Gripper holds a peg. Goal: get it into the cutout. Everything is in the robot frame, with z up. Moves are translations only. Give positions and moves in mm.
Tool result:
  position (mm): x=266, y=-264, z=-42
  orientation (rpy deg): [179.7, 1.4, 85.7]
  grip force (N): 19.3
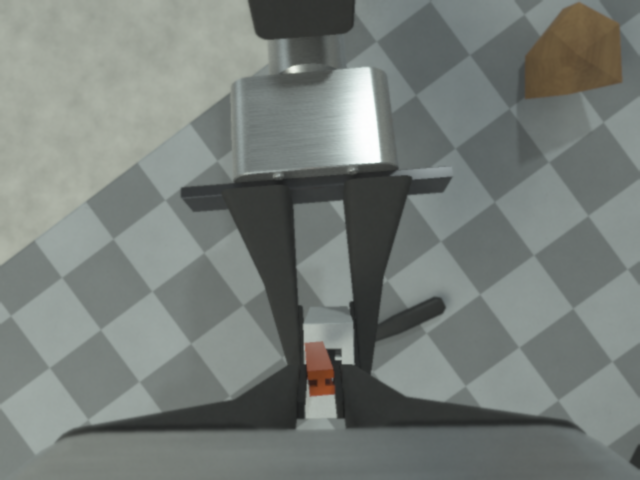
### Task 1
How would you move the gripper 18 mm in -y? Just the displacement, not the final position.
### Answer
x=0, y=-18, z=0
